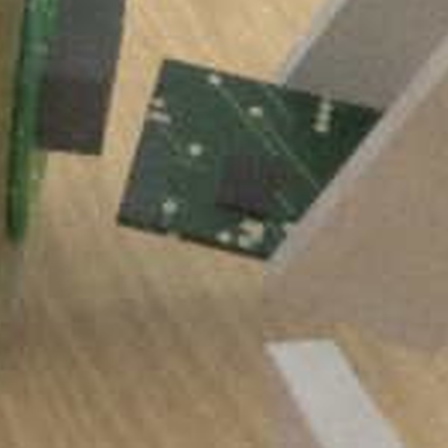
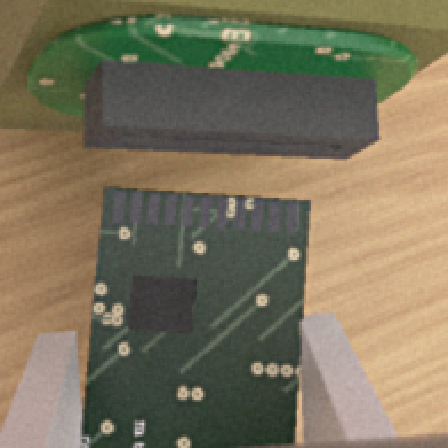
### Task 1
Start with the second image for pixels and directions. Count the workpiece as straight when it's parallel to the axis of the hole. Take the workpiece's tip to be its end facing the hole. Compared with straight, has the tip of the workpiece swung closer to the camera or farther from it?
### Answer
closer
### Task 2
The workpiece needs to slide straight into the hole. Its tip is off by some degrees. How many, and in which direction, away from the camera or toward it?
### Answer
4 degrees, toward the camera.
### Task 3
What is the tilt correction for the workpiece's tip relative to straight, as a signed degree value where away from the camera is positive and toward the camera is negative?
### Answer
+4°
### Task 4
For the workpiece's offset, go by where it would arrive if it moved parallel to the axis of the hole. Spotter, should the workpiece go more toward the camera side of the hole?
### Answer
Yes
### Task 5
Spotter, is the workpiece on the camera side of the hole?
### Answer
No
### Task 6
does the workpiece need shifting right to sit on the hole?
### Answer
yes
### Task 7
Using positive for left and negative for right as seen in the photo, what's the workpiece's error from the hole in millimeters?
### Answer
+3 mm
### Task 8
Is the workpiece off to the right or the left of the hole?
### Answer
It's off to the left.
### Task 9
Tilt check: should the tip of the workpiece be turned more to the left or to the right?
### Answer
left
